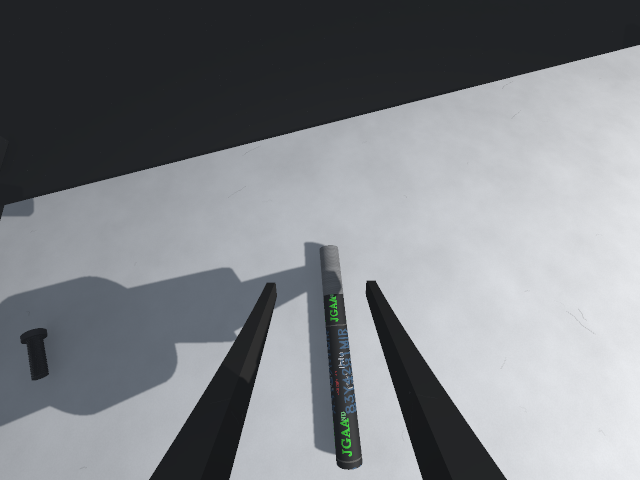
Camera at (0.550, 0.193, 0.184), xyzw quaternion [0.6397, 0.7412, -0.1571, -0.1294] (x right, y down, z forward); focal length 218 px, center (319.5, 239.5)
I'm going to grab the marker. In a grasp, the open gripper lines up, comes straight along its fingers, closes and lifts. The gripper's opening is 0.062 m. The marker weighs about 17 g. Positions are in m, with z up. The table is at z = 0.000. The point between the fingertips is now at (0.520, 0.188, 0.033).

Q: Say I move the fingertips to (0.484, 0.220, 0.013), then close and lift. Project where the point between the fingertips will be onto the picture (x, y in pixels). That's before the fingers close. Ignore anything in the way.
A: (365, 255)

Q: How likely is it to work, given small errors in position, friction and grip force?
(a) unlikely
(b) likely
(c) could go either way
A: a
